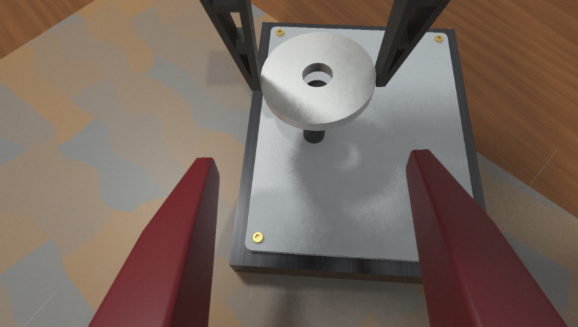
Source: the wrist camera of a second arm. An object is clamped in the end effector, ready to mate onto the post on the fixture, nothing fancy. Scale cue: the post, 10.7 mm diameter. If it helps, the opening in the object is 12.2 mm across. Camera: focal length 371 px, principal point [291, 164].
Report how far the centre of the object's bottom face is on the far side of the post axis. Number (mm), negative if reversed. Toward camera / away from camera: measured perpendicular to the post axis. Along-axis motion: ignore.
0.9
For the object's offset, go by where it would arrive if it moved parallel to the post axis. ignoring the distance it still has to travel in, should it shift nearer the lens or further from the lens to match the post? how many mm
nearer the lens, 0.9 mm
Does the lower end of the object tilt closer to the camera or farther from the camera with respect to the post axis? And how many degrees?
0°
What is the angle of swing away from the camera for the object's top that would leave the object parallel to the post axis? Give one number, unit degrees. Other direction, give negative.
0
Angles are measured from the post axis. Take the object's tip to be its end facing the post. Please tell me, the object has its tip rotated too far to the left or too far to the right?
Too far to the right.
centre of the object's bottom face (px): [317, 83]
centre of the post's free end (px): [317, 90]
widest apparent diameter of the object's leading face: 112 px
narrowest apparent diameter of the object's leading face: 89 px
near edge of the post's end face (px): [316, 100]
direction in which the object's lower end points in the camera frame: [0.08, 0.44, 0.89]
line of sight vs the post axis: 38°
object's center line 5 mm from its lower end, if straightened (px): [318, 75]
